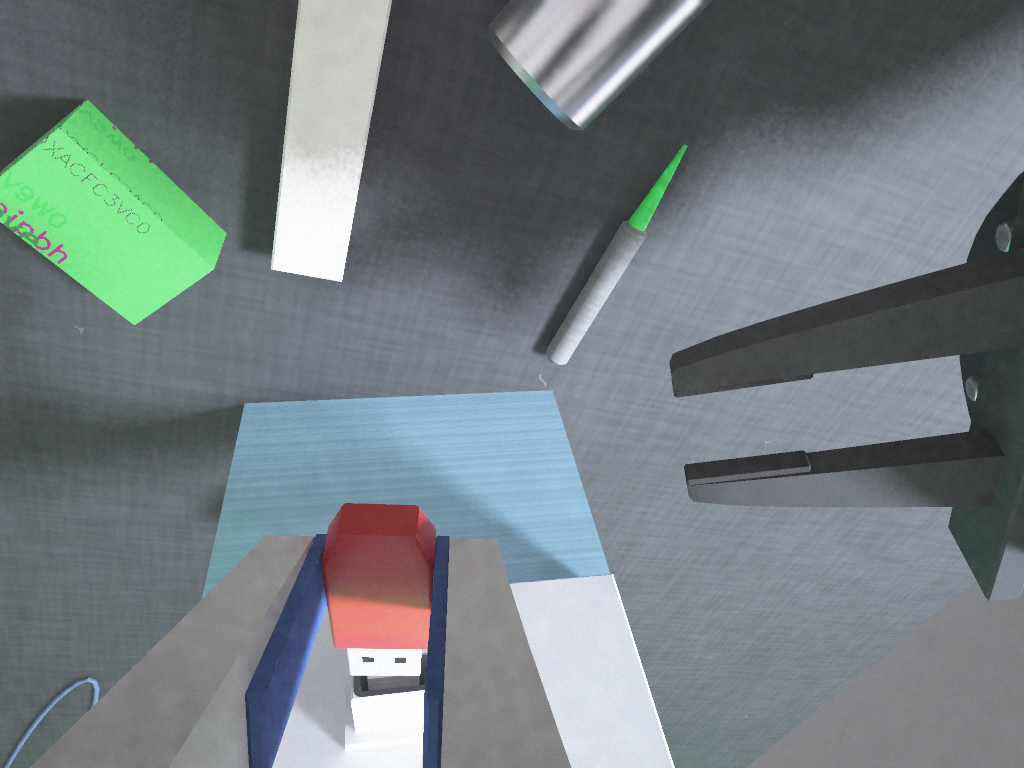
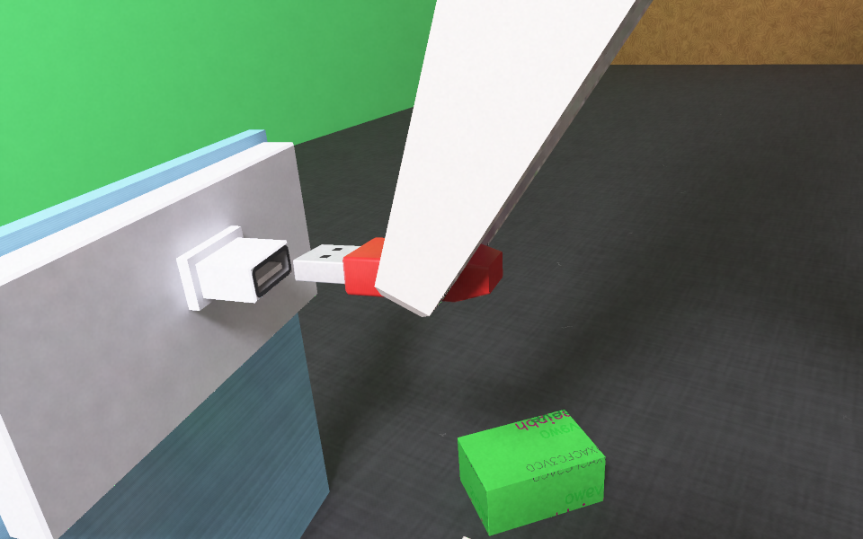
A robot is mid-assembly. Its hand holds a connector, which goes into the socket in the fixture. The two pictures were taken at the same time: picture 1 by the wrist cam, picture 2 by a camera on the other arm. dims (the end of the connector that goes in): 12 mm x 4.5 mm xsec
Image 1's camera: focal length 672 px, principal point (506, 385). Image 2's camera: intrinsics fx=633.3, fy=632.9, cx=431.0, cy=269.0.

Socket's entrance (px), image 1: (393, 675)
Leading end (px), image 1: (386, 663)
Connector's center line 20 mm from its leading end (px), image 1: (383, 601)
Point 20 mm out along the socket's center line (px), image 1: (389, 615)
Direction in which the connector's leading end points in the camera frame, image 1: [-0.09, 0.76, 0.65]
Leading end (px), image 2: (308, 262)
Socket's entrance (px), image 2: (272, 270)
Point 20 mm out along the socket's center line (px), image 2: (357, 277)
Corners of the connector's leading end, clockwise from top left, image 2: (292, 259), (321, 244), (323, 263), (294, 281)
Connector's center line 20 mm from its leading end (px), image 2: (396, 266)
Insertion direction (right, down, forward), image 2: [-0.95, -0.07, 0.31]
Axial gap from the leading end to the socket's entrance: 8.5 mm
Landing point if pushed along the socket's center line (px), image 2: (273, 259)
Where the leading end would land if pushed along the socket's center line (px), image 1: (388, 687)
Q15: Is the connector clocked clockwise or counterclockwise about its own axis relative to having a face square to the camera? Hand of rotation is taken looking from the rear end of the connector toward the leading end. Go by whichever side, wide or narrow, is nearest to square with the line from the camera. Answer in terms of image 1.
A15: Clockwise
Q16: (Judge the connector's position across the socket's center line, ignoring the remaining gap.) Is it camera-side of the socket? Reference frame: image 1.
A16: Yes.
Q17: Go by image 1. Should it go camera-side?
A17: No.
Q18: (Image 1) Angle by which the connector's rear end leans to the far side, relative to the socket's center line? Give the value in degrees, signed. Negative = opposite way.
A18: -1
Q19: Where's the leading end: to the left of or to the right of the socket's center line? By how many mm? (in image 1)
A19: 1.1 mm left
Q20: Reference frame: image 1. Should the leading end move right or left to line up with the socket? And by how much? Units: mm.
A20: 1.1 mm right
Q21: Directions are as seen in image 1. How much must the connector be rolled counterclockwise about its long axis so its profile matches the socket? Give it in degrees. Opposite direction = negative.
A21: 7
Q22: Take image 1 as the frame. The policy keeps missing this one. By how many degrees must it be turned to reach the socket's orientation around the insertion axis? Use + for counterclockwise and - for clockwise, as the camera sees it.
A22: 7°
